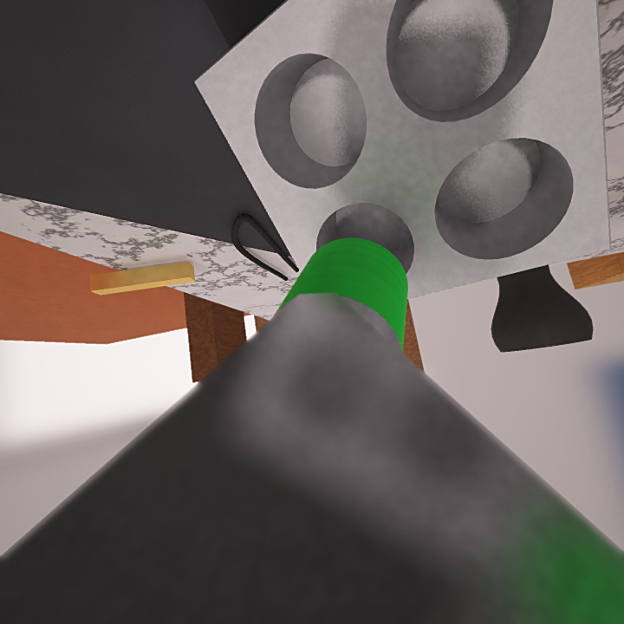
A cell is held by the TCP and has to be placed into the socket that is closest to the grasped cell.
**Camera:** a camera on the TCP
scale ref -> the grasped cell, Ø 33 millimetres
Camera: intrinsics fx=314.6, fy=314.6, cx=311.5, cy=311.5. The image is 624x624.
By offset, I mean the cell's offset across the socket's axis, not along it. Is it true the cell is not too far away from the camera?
No
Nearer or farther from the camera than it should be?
farther
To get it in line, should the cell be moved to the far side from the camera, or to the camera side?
To the camera side, 4.4 mm.
